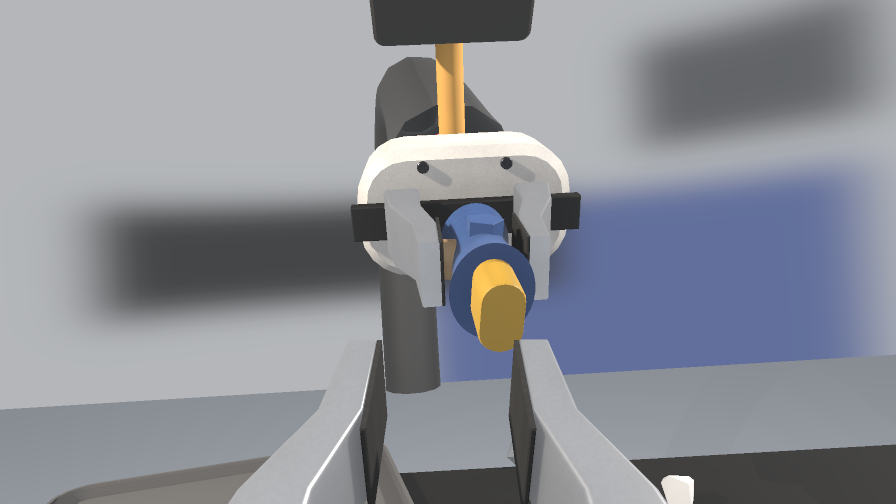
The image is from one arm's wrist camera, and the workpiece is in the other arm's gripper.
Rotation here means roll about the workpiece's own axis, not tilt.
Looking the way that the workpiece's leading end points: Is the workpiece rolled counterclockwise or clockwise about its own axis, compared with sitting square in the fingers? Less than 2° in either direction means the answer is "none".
Counterclockwise
